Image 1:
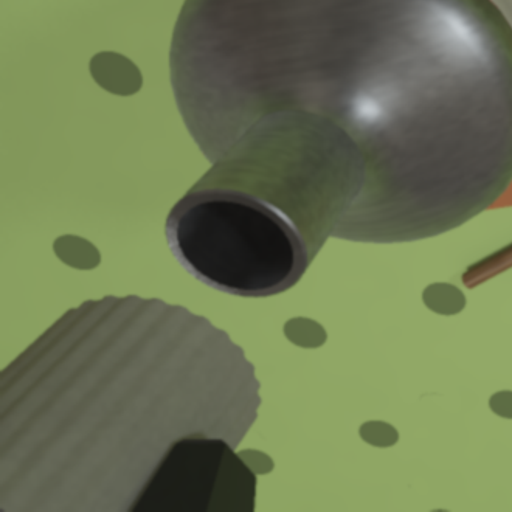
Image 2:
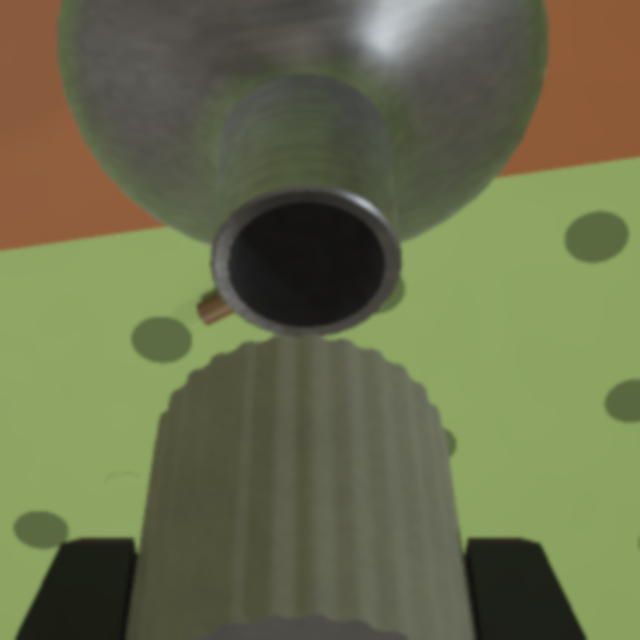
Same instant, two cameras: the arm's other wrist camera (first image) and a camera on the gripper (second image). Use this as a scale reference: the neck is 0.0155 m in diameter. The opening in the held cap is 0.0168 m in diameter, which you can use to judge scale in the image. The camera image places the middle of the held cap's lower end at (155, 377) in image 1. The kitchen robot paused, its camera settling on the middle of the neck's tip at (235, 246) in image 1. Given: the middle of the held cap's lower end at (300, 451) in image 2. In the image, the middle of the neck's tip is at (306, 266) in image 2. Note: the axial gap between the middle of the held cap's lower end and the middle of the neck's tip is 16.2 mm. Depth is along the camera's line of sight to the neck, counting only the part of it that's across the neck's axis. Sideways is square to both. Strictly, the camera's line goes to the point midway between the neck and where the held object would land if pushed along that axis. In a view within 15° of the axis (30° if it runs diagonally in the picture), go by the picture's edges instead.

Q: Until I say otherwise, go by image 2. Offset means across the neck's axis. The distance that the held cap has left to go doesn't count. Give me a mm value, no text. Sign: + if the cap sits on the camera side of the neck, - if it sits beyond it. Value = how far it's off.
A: -3.4
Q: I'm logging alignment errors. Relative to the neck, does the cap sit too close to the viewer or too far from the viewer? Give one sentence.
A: It sits too far from the viewer.
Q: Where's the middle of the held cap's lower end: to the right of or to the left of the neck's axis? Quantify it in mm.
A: 0.6 mm left
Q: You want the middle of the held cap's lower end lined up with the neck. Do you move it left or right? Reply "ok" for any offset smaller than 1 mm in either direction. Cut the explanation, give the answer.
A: ok
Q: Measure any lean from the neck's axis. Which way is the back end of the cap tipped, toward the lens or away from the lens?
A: Toward the lens
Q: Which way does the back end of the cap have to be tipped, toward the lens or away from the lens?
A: Away from the lens
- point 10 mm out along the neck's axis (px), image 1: (185, 308)
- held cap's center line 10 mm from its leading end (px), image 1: (85, 458)
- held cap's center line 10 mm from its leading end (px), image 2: (300, 565)
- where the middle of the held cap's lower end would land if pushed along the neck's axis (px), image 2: (299, 299)
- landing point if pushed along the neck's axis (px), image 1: (239, 270)
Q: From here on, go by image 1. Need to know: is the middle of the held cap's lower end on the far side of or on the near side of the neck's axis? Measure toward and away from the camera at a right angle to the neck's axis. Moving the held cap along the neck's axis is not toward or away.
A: far side
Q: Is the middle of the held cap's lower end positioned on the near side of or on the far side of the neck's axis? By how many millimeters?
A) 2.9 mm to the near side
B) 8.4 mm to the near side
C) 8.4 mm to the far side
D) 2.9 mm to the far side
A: D
